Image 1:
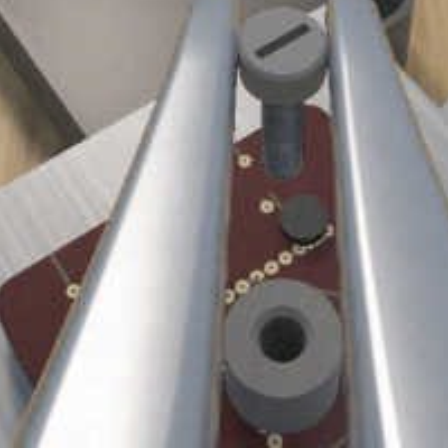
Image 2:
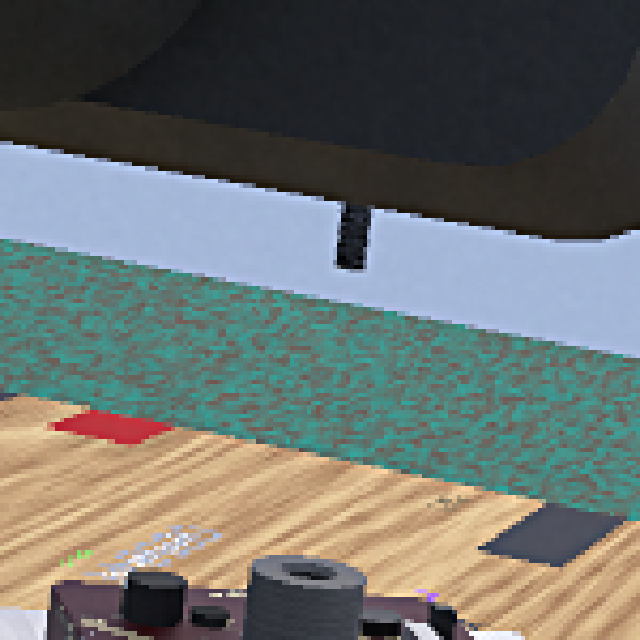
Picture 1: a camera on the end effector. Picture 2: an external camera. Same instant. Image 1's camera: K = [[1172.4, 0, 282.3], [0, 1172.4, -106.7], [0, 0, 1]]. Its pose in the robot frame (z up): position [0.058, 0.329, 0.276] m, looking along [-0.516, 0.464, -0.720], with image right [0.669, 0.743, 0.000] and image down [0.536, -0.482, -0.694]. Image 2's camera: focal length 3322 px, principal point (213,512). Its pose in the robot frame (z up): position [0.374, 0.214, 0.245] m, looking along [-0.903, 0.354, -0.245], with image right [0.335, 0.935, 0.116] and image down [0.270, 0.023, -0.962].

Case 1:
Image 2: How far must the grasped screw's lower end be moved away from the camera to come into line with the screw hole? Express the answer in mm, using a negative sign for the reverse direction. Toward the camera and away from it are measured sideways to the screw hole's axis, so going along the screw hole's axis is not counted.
-1
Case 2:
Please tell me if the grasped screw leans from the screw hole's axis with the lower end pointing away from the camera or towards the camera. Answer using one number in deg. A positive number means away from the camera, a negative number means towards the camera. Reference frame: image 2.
0
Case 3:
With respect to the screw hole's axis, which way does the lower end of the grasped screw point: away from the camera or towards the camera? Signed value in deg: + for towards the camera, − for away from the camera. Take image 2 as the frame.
0
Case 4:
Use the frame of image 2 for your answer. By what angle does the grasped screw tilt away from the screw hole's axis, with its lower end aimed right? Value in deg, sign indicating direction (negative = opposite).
0
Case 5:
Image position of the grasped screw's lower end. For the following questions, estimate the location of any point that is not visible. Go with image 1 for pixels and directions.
(282,162)
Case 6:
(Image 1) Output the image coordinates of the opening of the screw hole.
(282,336)
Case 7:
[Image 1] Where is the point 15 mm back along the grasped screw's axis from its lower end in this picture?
(282,70)
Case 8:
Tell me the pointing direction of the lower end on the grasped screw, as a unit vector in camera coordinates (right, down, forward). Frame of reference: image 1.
[0.00, 0.69, 0.72]
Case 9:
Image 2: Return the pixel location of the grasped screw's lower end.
(349,267)
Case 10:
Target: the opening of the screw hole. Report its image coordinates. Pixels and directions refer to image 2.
(308,571)
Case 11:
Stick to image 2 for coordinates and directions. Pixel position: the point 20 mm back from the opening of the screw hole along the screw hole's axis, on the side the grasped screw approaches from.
(329,411)
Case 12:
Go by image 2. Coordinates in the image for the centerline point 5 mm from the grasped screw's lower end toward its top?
(354,226)
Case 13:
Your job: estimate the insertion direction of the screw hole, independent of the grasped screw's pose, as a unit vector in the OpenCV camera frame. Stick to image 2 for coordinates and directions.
[-0.12, 0.96, 0.25]
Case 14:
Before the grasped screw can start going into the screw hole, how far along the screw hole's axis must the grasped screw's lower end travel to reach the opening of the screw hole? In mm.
38 mm
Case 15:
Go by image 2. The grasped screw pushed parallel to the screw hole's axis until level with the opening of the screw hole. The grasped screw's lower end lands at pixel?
(310,570)
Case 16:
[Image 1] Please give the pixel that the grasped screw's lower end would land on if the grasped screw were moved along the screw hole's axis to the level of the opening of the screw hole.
(282,330)
